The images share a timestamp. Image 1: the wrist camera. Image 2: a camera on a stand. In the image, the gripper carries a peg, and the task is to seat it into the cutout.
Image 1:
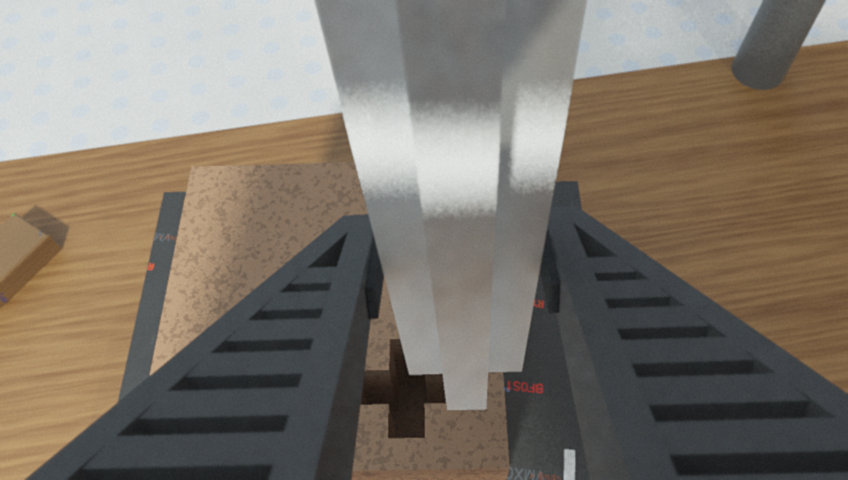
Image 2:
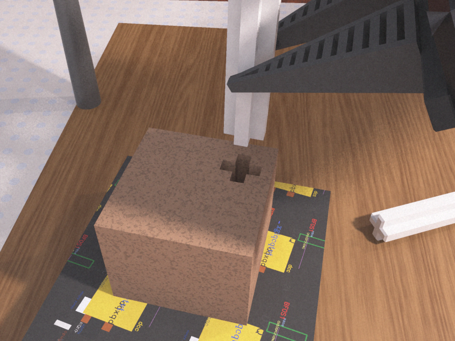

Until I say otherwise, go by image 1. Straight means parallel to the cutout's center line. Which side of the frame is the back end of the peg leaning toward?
Left

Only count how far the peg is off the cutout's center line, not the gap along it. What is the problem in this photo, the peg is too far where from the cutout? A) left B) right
B

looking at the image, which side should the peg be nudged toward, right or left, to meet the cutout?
left

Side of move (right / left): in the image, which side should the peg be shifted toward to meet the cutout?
Left
